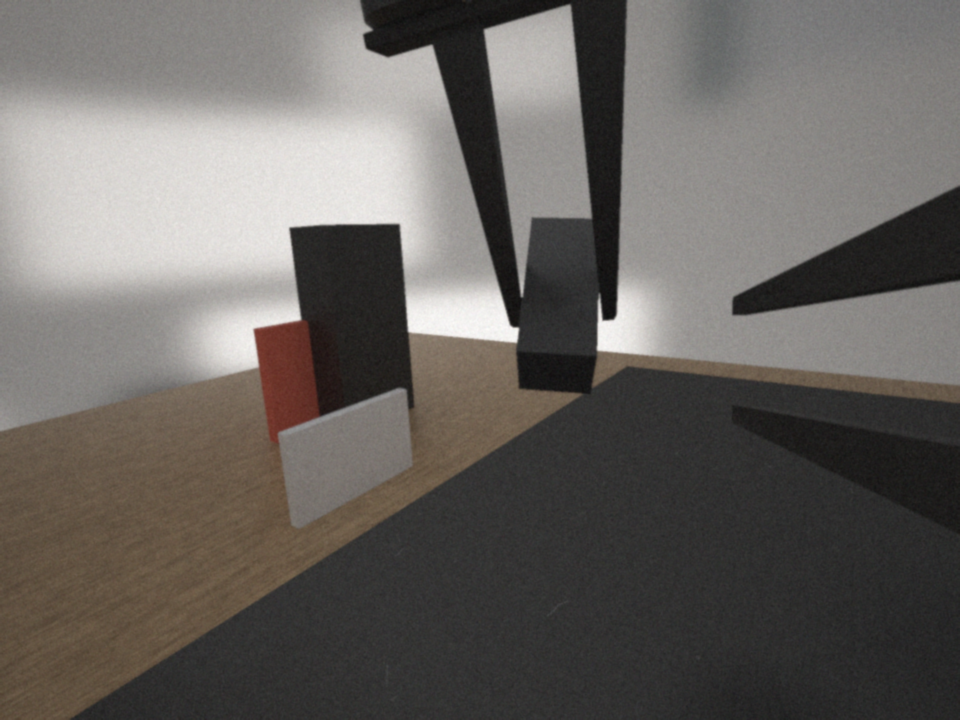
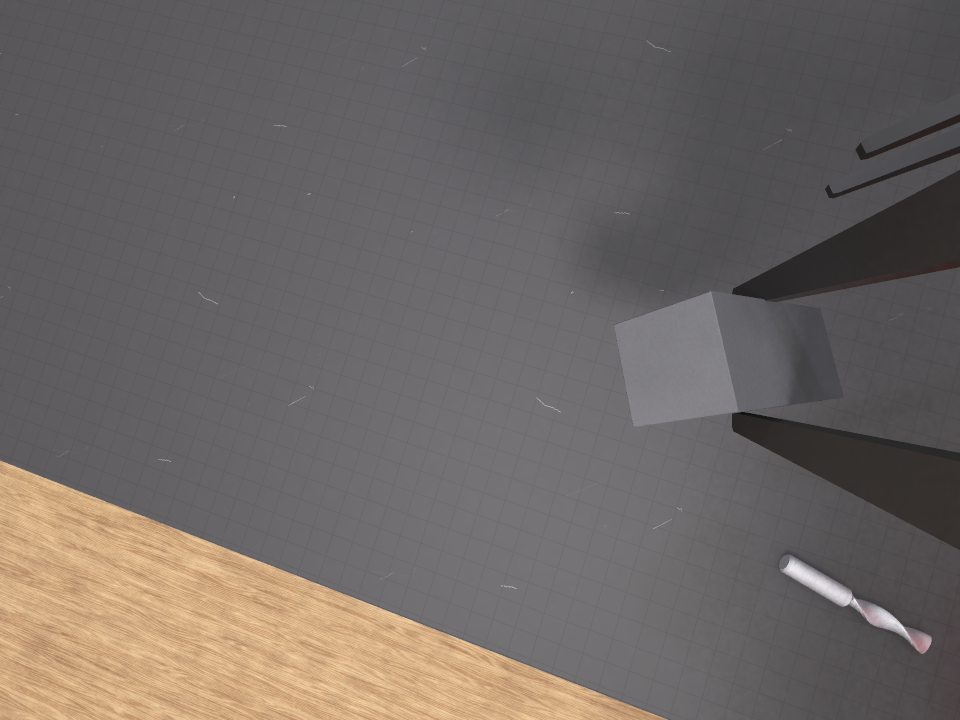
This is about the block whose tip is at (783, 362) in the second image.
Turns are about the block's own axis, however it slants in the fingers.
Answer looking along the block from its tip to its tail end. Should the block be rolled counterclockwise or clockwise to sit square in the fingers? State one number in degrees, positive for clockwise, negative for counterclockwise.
-13
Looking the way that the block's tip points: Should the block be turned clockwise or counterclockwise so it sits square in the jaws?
Clockwise
